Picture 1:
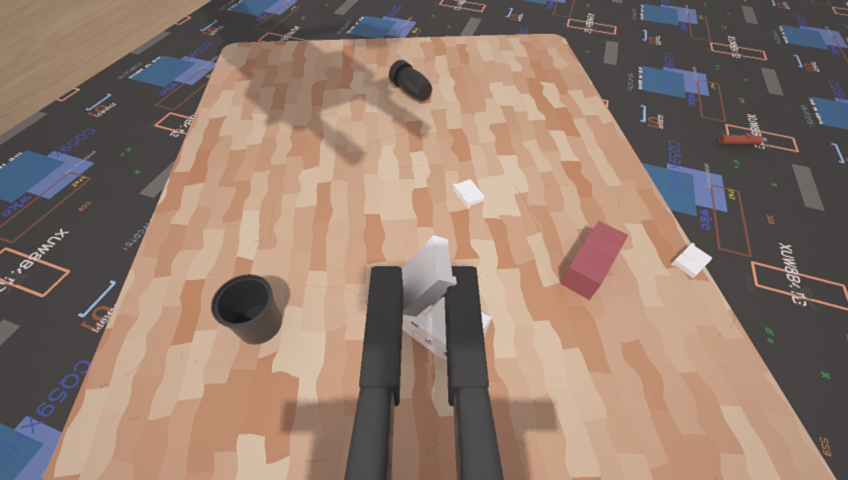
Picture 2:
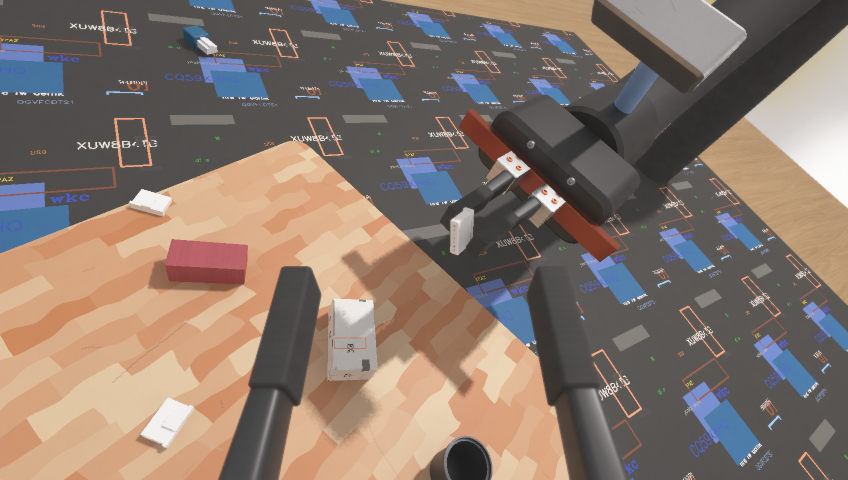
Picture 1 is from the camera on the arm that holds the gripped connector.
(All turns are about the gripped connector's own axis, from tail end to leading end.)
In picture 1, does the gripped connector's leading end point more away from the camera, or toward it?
away

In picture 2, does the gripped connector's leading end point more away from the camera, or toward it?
toward

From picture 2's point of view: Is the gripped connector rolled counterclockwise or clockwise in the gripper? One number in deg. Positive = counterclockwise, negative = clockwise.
30

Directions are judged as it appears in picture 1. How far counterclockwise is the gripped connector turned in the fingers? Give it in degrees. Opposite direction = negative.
-30
